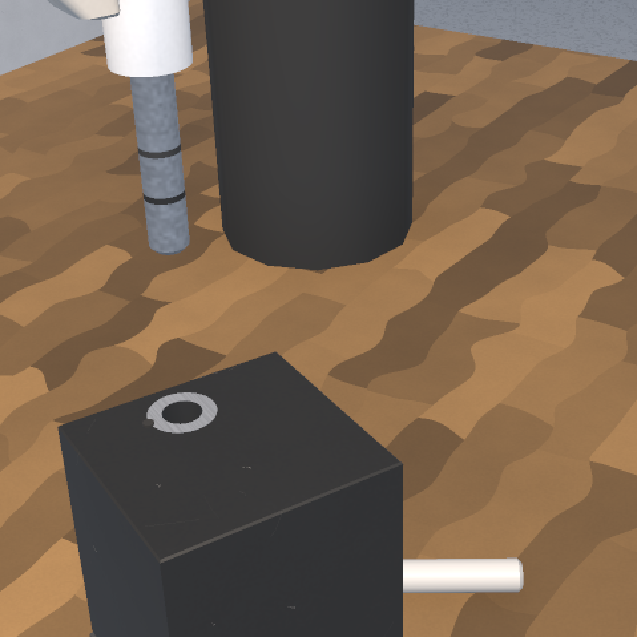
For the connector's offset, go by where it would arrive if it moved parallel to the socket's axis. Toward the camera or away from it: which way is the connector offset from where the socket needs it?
Toward
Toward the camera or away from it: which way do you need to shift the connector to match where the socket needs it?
Away
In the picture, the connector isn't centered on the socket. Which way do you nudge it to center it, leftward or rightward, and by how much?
Leftward, 0.8 mm
